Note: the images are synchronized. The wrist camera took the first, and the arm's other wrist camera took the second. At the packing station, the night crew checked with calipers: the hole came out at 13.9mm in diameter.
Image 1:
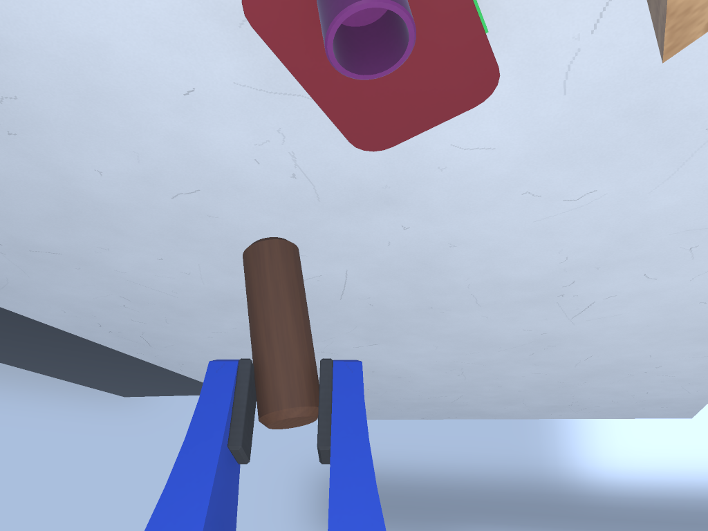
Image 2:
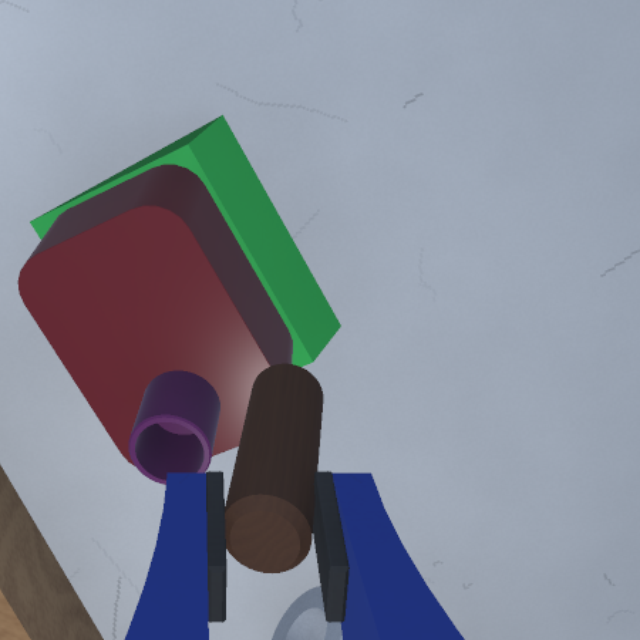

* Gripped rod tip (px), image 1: (270, 248)
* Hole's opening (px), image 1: (371, 43)
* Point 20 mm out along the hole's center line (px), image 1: (390, 122)
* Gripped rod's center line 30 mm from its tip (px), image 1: (288, 390)
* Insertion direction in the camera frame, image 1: [-0.14, -0.85, 0.50]
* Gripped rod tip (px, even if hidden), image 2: (288, 391)
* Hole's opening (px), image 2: (169, 452)
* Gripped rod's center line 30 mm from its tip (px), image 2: (269, 511)
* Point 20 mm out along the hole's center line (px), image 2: (150, 524)
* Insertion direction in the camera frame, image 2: [0.14, -0.31, 0.94]
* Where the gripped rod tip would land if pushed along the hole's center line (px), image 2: (293, 324)
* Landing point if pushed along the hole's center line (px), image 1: (264, 169)
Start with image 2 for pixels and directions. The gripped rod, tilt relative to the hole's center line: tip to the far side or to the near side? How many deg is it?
Far side, 3°
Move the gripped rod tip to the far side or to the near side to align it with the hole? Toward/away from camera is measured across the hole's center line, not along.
Far side
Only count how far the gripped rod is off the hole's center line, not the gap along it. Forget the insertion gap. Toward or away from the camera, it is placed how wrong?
Too much toward the camera
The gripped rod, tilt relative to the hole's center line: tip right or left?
Right
